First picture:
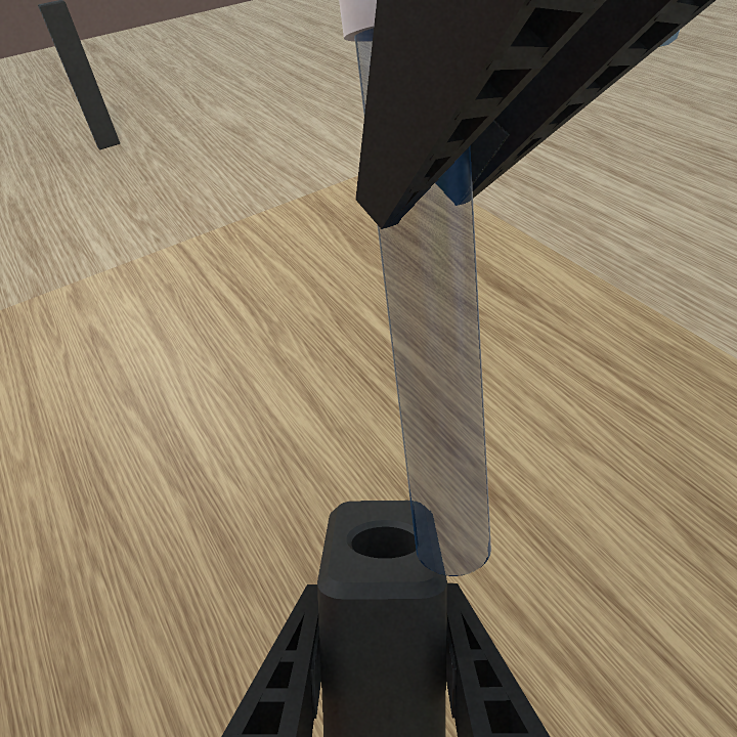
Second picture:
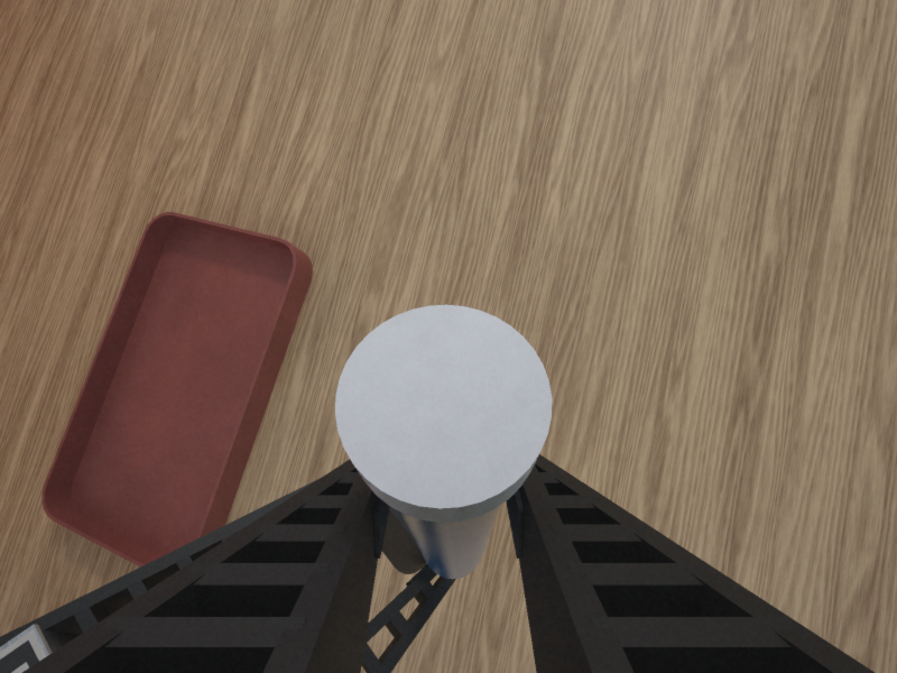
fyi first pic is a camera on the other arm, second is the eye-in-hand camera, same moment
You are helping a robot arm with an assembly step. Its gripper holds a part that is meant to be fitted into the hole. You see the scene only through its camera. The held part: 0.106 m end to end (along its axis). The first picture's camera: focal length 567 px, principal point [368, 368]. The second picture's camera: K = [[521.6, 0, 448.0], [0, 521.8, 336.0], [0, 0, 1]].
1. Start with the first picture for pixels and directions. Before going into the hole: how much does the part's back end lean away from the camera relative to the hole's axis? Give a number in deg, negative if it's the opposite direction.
-12

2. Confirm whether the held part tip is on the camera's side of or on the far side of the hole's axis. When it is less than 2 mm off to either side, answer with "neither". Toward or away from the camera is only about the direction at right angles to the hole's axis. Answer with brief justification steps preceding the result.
The first picture: leading end at [453, 551], hole at [384, 537]
The second picture: leading end at [452, 546], hole at [456, 471]
Let g be the gap along the axis, d the offset away from the first picture's camera, and s the offset to the right in the first picture
s ≈ 15.9 mm
In the first picture it looks -2.9 mm out along the axis: 0.88 g + 0.47 d - 0.03 s = -2.9
In the second picture it looks -15.9 mm out along the axis: 0.37 g + 0.89 d - 0.26 s = -15.9
Solving: g = 5.5 mm, d = -15.5 mm
Answer: camera's side

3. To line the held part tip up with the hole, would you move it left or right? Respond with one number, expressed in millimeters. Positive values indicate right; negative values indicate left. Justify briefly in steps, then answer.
Leading end at [453, 551], hole at [384, 537]
Gap along the axis ≈ 5.5 mm
Pushed straight in, it lands at [453, 574]
Its miss has a component of 68.1 px right
Scale that way ≈ 4.28 px/mm
Offset = 68.1 / 4.28 = 15.9 mm
Answer: -15.9

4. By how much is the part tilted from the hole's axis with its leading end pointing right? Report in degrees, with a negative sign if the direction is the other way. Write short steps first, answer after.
Leading end at [453, 551]
50 mm back along its center line: [435, 338]
If it were straight, that would be at [456, 323]
The difference has a component of 24.0 px left
At about 5.27 px/mm, that's 24.0 / 5.27 = 4.6 mm
Its back end leans asin(4.6 / 50) = 5° that way, so its leading end points right
Answer: 5
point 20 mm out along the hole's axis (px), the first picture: [383, 461]
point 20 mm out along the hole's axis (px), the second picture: [472, 449]
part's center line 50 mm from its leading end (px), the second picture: [450, 511]
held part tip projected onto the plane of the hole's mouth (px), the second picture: [448, 549]
